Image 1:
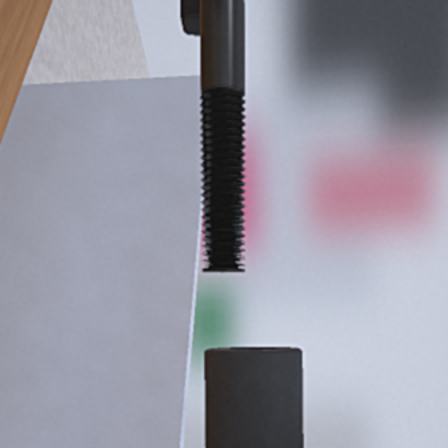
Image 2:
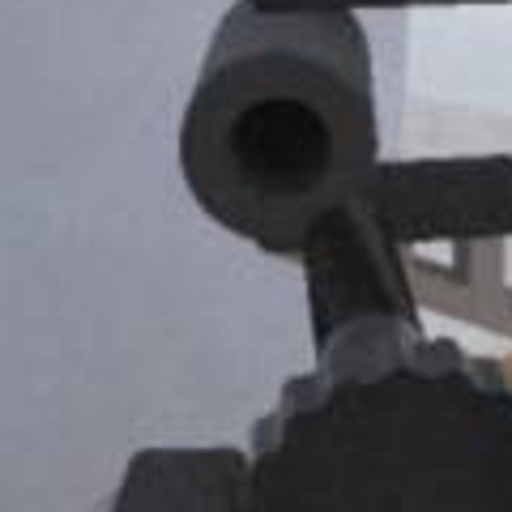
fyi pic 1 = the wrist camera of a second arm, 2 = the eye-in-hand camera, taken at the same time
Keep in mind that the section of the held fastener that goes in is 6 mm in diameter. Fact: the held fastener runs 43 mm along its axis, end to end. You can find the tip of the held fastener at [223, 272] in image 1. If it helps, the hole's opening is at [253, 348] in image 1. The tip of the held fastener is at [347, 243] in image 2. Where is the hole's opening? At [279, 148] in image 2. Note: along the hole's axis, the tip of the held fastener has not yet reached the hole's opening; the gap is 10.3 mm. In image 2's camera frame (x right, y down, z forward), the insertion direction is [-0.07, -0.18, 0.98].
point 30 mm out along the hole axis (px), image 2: [262, 282]
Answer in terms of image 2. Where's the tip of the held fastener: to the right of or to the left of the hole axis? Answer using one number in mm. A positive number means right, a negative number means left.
+4.6
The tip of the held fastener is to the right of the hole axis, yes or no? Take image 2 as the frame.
yes
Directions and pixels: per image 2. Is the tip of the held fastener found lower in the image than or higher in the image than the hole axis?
lower
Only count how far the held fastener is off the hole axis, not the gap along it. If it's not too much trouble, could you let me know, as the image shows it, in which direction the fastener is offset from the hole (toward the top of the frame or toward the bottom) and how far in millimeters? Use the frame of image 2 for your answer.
Toward the bottom of the frame, 3.8 mm
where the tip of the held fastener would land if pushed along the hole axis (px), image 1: [224, 350]
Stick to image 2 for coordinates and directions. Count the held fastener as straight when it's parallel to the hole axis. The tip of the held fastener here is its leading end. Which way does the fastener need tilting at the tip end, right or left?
Right
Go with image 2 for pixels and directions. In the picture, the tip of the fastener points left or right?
left
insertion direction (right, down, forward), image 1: [0.01, 1.00, 0.00]
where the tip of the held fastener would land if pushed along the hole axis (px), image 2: [346, 200]
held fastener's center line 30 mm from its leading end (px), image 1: [222, 39]
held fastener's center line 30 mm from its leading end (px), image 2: [385, 415]
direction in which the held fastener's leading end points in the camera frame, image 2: [-0.12, -0.17, 0.98]
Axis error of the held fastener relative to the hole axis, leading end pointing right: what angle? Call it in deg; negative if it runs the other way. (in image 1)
0
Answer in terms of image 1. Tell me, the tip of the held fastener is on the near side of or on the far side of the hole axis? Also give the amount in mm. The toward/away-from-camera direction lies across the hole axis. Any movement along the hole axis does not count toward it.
near side, 4.5 mm
